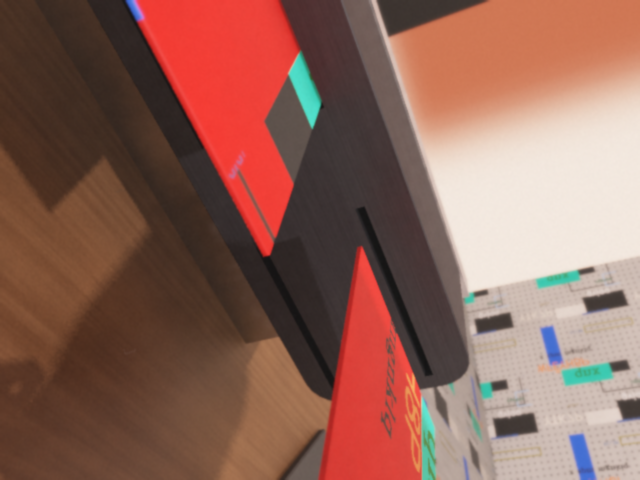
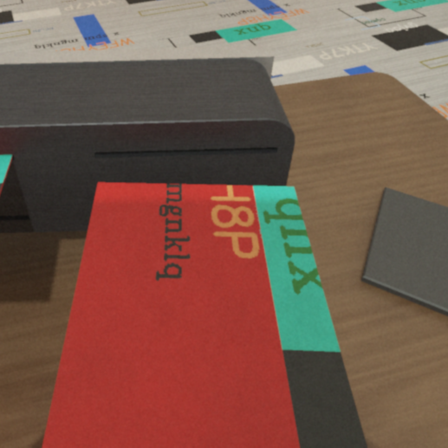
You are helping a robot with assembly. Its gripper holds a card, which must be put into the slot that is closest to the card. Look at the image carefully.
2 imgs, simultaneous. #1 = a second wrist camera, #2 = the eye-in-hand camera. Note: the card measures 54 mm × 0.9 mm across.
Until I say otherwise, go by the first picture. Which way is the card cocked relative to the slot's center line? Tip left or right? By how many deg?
Right, 1°
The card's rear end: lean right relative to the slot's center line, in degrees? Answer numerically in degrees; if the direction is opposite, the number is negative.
-1
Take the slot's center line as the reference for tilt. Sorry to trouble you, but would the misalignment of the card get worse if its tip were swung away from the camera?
Yes
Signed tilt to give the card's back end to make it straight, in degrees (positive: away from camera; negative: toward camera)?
+4°
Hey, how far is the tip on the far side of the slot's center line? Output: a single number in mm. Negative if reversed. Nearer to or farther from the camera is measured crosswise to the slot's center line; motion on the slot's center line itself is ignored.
1.2
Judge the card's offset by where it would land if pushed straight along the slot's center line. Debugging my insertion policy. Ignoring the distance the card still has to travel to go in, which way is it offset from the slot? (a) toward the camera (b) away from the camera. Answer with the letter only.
b
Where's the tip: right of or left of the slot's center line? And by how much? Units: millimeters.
Right, 0.6 mm
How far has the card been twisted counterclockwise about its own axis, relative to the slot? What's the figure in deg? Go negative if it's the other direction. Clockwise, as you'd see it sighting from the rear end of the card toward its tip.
0
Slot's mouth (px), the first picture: (397, 299)
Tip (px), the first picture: (399, 344)
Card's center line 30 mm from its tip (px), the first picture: (395, 451)
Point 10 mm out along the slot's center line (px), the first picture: (397, 327)
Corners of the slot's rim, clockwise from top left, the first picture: (355, 209), (364, 206), (433, 374), (424, 376)
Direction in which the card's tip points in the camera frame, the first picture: [0.14, -0.50, 0.86]
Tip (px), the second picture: (194, 185)
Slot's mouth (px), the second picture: (186, 152)
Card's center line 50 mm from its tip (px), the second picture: (200, 369)
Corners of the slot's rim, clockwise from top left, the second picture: (94, 152), (277, 147), (276, 152), (95, 158)
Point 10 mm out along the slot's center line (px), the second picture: (188, 175)
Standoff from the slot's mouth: 14.2 mm
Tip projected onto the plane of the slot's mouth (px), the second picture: (190, 152)
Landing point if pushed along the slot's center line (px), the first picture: (400, 303)
